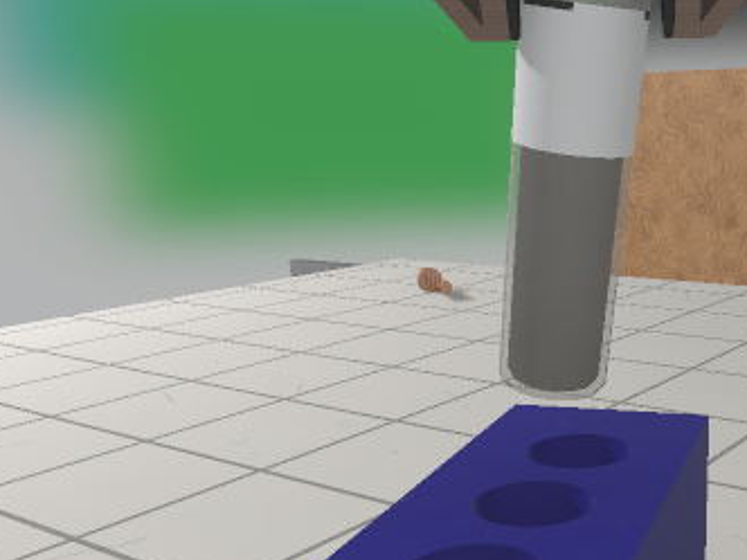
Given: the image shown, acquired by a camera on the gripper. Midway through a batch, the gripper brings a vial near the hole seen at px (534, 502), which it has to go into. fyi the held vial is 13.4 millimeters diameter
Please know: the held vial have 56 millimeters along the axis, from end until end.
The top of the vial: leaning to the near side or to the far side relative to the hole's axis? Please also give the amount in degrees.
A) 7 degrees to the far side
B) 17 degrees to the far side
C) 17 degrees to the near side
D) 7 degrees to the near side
D
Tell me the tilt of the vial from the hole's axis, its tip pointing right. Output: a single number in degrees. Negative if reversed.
-7
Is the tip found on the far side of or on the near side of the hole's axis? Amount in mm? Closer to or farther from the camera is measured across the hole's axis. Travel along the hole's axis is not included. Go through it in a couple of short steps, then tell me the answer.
Tip at (552, 381), hole at (534, 502)
Gap along the axis ≈ 12.1 mm
Pushed straight in, it lands at (556, 471)
Its miss has a component of 29.5 px to the far side
Scale that way ≈ 2.89 px/mm
Offset = 29.5 / 2.89 = 10.2 mm
=> 10.2 mm to the far side
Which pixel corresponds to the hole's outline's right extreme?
(594, 499)
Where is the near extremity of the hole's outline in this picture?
(534, 526)
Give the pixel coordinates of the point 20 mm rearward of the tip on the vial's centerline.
(566, 218)
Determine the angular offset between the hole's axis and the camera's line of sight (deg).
68
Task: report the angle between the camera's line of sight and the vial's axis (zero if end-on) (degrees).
68
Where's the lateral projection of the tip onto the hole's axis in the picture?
(528, 405)
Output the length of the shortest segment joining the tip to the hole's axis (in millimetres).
10.6
